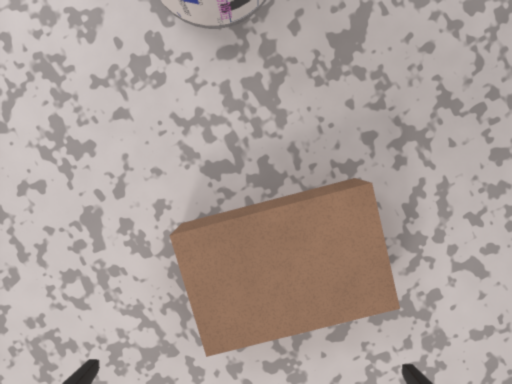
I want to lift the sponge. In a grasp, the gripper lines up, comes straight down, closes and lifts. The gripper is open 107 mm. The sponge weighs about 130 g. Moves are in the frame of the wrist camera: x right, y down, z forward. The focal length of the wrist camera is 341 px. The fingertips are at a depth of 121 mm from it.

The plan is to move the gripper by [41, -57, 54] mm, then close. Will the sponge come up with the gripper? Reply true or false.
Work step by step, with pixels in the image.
Open fingertips: [227, 199] and [436, 203]
Their height above the table: 9 mm
Way in: clear.
The fingers overlap it by 18 mm from their tips.
They meet a corner or a slope.
That's too steep for friction to hold.
Answer: false
